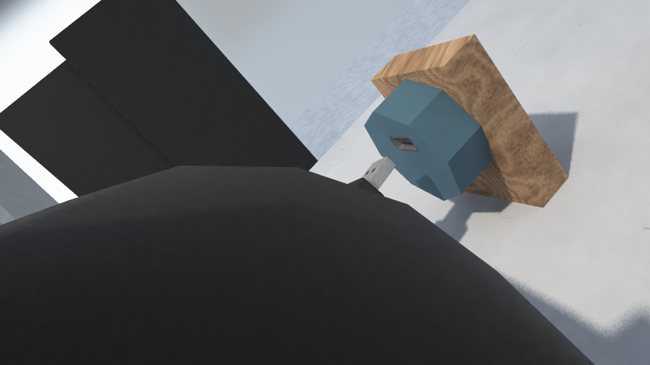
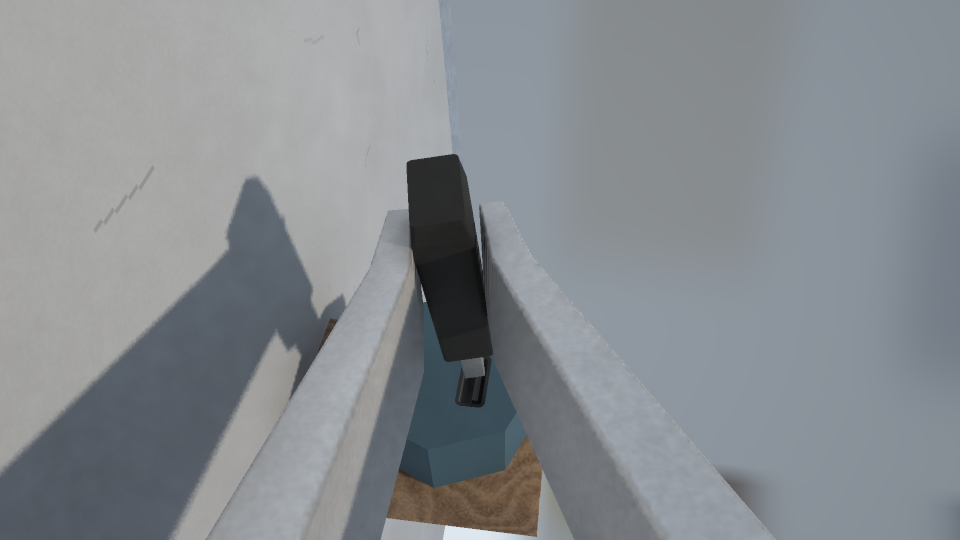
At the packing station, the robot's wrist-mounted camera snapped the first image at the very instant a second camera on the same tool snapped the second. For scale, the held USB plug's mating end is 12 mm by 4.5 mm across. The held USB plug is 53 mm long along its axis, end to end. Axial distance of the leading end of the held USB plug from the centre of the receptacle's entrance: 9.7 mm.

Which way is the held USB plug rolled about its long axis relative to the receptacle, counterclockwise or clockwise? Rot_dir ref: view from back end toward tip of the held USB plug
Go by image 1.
Counterclockwise
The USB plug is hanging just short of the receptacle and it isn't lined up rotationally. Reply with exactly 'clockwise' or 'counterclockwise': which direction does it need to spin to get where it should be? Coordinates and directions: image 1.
clockwise
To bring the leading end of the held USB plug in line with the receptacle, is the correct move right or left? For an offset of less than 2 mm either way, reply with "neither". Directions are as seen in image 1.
neither
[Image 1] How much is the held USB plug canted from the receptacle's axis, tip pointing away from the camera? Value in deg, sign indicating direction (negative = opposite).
7
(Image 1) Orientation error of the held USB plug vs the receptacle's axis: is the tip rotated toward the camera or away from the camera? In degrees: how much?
7 deg away
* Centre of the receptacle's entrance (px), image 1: (403, 144)
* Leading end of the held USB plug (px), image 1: (384, 163)
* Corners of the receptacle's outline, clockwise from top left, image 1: (390, 138), (409, 139), (417, 150), (398, 148)
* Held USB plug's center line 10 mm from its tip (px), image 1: (368, 185)
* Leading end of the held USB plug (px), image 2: (472, 353)
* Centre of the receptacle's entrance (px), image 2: (473, 380)
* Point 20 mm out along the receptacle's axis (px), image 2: (470, 324)
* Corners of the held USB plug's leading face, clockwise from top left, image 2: (459, 330), (479, 328), (485, 376), (464, 379)
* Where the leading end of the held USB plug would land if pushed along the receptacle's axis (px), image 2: (473, 379)
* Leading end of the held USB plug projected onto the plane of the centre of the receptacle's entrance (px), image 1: (403, 144)
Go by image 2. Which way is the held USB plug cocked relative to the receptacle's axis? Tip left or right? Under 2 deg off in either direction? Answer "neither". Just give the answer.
Right
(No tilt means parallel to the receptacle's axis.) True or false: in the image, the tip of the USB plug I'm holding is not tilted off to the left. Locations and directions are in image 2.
True
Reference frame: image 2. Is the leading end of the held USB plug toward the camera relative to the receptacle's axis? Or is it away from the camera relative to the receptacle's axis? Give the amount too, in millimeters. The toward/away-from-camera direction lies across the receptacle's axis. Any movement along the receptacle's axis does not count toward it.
0.3 mm away
